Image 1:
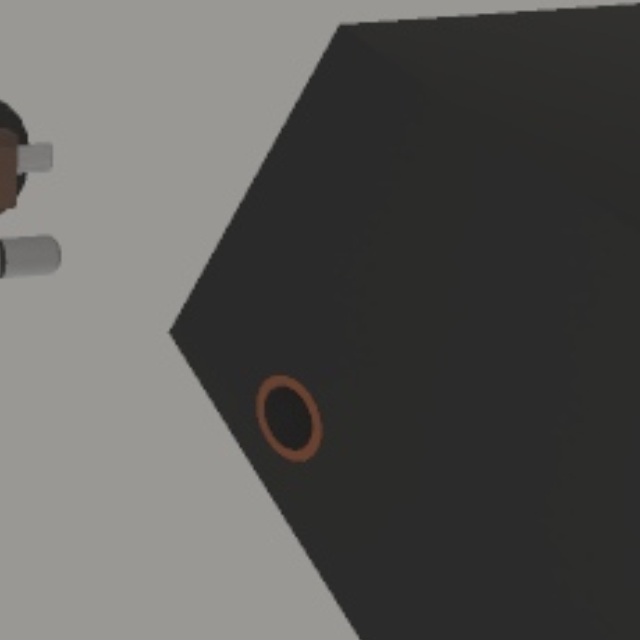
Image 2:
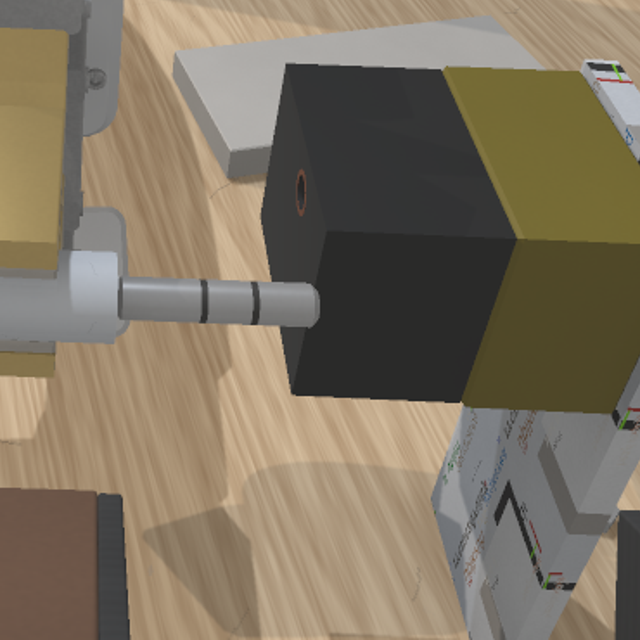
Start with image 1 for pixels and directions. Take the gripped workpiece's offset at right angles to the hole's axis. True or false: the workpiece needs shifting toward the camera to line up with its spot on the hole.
True
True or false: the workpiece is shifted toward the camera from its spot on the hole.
False
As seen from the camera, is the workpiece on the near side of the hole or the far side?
far
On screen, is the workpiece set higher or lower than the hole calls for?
higher
